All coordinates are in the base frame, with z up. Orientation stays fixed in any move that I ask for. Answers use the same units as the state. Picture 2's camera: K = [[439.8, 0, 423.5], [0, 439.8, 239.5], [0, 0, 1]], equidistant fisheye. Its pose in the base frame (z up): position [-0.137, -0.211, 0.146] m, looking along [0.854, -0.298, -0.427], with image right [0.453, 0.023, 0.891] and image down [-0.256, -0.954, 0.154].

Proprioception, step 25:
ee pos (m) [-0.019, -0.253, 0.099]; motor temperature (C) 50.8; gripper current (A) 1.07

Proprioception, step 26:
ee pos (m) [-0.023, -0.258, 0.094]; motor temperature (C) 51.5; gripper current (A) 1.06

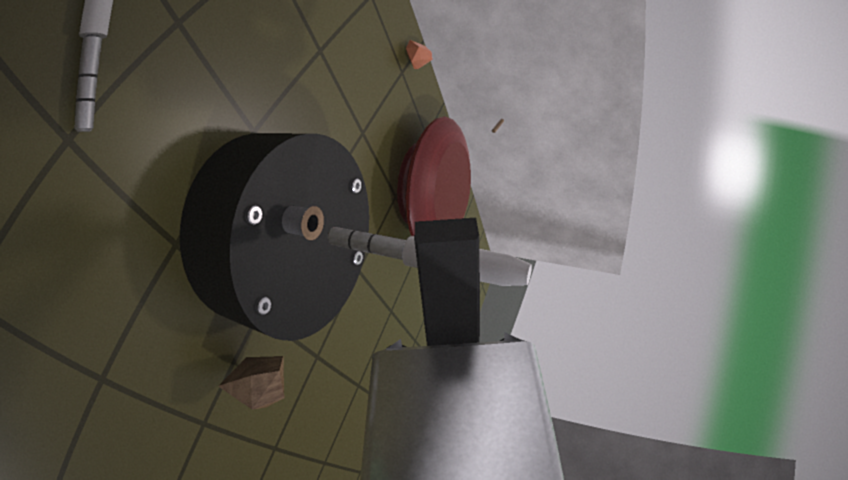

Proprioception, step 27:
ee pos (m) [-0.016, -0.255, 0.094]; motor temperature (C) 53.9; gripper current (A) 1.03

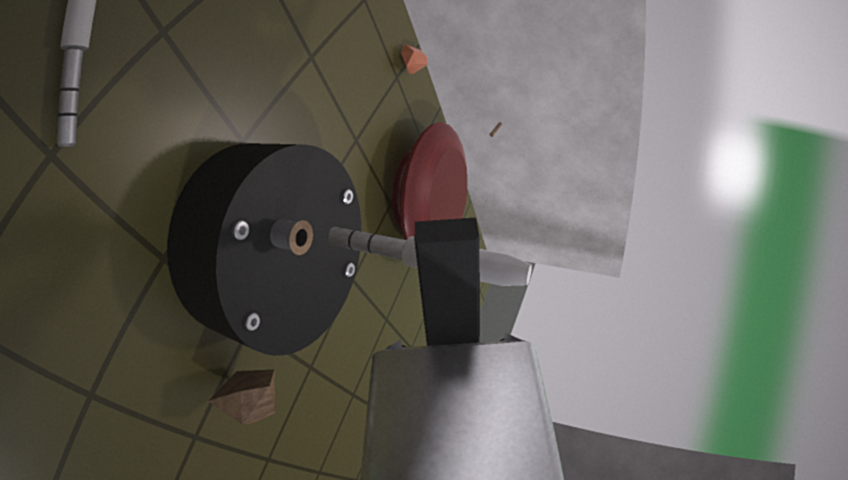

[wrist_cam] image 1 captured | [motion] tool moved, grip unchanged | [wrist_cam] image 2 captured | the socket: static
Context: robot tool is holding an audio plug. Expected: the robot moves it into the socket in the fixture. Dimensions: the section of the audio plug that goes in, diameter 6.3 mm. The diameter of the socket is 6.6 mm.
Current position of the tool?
[-0.016, -0.255, 0.094]
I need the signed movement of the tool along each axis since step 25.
[0.003, -0.002, -0.005]
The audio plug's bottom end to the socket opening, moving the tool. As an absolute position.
[-0.020, -0.257, 0.083]
